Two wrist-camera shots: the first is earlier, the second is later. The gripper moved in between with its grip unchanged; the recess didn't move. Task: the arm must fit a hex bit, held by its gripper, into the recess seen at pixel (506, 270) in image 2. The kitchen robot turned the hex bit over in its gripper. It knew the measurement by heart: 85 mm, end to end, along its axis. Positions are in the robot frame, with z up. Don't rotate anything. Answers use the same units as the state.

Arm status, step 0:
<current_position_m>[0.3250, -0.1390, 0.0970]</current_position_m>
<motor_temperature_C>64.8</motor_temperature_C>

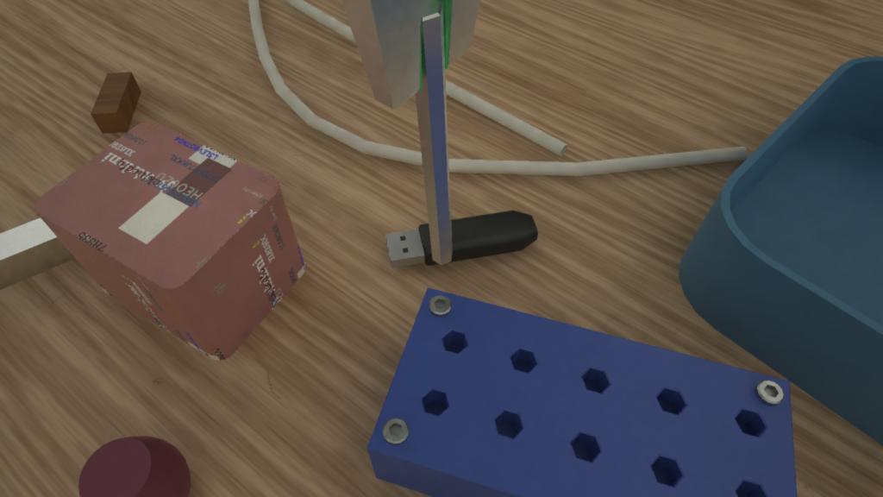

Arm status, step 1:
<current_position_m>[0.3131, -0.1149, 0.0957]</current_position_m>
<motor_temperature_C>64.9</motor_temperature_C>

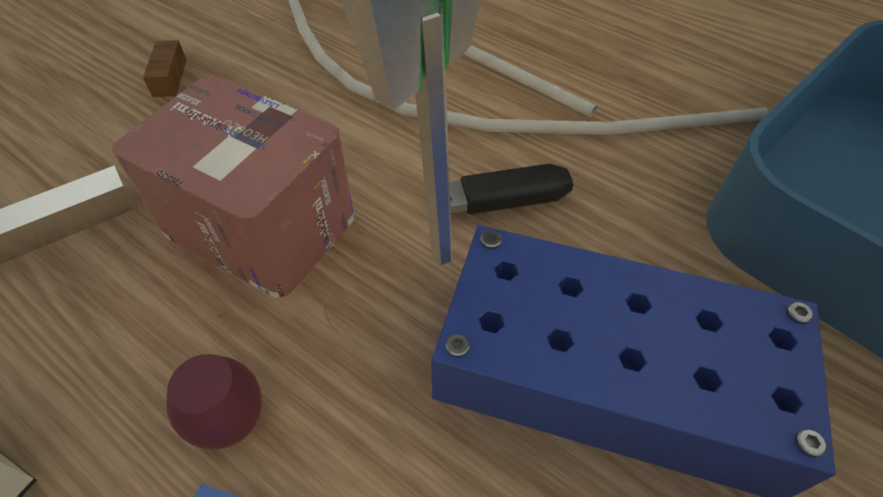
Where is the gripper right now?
[0.3131, -0.1149, 0.0957]
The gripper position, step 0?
[0.3250, -0.1390, 0.0970]
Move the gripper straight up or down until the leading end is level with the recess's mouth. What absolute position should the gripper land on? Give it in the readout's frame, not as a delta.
[0.3131, -0.1149, 0.0952]
